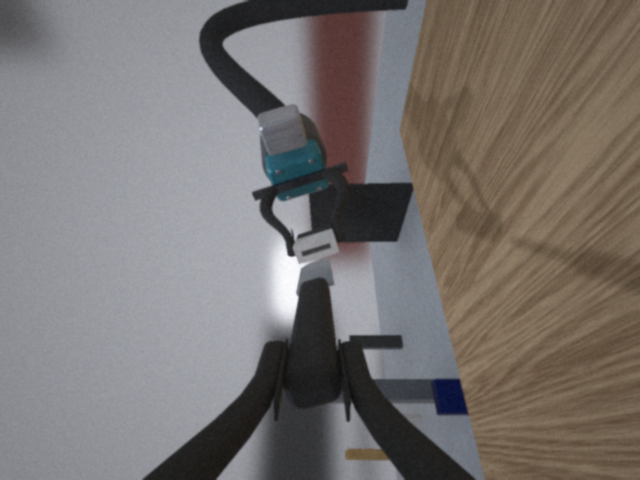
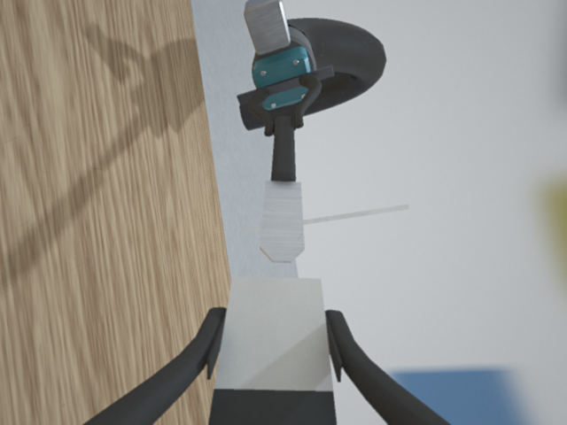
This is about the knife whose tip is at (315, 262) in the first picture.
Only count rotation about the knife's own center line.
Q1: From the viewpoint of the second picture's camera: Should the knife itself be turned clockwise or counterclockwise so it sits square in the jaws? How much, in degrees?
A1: 18° counterclockwise

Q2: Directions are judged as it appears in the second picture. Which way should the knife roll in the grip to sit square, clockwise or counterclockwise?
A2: Counterclockwise

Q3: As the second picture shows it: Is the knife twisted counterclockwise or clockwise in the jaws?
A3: Clockwise

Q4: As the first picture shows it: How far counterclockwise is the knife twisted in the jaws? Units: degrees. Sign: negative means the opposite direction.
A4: 18
